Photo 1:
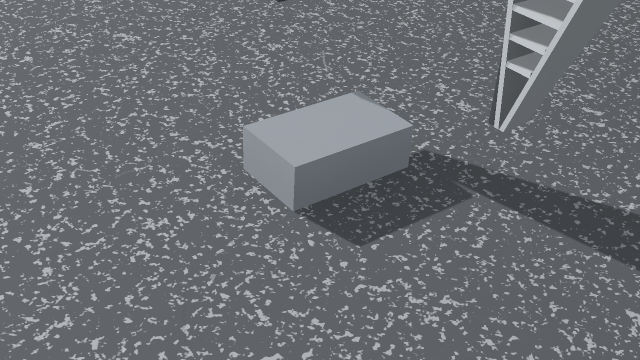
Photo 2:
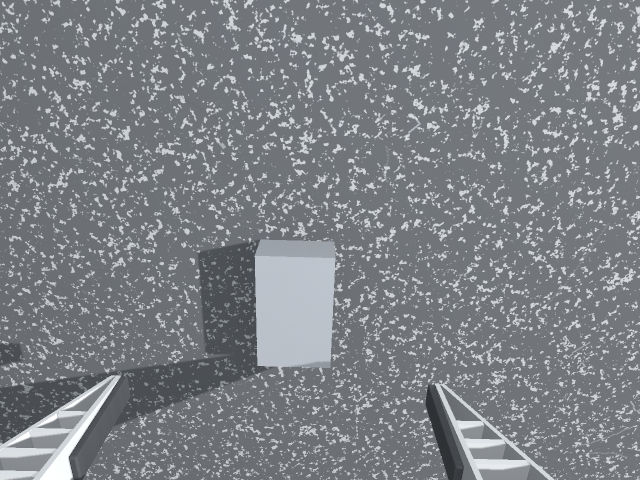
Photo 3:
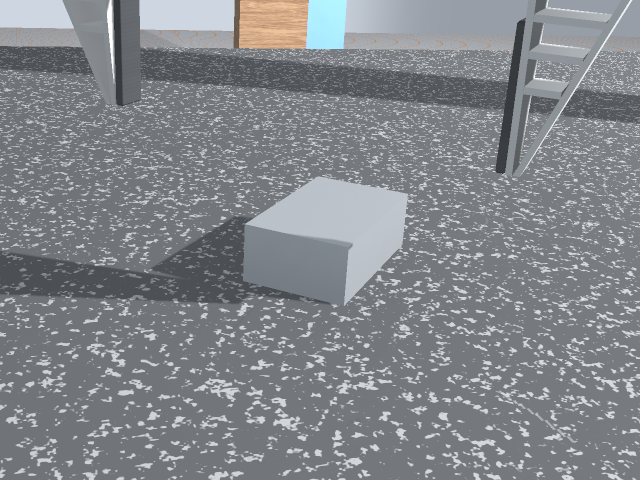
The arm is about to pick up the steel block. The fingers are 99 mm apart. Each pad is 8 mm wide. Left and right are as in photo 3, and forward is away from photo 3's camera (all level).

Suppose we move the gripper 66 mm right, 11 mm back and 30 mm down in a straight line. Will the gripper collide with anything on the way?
Yes
